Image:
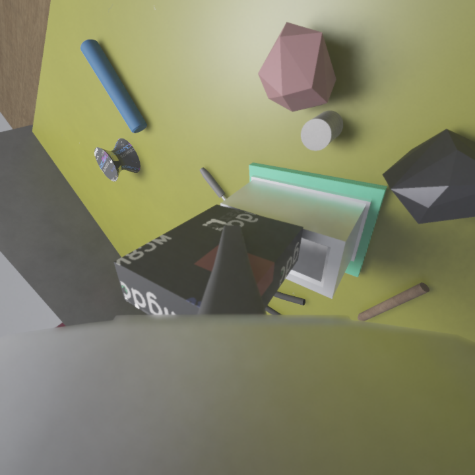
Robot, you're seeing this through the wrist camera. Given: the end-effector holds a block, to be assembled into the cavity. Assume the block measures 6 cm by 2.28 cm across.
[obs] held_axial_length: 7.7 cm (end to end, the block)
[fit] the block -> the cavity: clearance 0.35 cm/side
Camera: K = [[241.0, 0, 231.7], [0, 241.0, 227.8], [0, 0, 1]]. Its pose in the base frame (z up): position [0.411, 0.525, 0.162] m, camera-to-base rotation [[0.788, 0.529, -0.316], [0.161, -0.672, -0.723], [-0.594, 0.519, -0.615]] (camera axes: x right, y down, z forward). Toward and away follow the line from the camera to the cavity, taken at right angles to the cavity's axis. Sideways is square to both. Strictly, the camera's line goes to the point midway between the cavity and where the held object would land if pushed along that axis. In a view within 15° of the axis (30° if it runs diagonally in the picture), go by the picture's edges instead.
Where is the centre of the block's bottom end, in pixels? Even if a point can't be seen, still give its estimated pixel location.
[255, 230]

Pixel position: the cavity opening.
[273, 248]

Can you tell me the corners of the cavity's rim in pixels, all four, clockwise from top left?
[231, 216], [326, 248], [320, 284], [235, 248]

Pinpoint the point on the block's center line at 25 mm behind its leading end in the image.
[234, 248]

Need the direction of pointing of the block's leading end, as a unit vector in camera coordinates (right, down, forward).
[0.54, -0.40, 0.74]

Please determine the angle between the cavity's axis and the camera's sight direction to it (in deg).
49°

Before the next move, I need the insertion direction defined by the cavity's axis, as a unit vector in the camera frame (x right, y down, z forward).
[0.59, -0.52, 0.61]

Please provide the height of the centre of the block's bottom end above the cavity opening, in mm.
5.8 mm

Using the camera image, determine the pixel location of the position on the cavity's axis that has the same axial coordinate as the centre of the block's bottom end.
[269, 253]

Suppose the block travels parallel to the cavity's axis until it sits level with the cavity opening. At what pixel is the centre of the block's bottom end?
[259, 225]

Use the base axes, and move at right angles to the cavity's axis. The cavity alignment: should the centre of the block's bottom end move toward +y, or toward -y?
-y

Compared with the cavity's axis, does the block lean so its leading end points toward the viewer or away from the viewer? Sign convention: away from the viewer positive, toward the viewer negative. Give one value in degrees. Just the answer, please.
+10

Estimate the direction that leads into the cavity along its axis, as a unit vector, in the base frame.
[0.00, 0.00, -1.00]

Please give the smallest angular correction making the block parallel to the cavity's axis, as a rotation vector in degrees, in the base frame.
[10, -1, 0]

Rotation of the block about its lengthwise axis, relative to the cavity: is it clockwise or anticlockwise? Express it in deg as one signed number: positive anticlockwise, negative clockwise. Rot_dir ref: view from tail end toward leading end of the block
0

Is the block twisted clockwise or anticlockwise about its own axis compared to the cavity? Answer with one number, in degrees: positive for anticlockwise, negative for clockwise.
0

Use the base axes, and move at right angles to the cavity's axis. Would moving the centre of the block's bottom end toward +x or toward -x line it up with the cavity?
+x

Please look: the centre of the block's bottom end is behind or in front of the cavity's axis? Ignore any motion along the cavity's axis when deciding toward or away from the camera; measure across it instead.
in front

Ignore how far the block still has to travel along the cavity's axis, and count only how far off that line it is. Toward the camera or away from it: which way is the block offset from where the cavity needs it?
Toward
